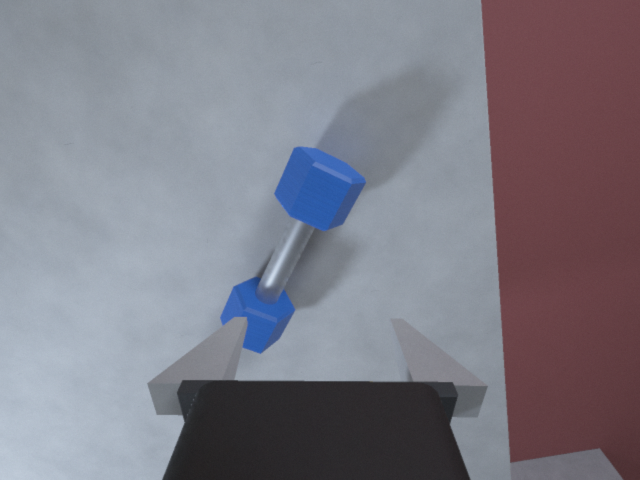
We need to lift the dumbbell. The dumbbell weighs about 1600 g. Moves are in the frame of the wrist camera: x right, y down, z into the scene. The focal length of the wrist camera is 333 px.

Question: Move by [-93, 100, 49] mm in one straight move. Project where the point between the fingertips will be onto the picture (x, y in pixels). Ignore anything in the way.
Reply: [166, 465]

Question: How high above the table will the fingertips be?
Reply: 183 mm

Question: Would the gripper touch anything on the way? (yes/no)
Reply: no

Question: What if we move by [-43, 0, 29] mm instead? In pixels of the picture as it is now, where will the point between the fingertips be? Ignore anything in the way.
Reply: [239, 308]

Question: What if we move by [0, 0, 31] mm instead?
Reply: [318, 307]

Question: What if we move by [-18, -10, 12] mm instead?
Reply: [281, 295]

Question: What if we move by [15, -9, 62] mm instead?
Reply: [341, 283]
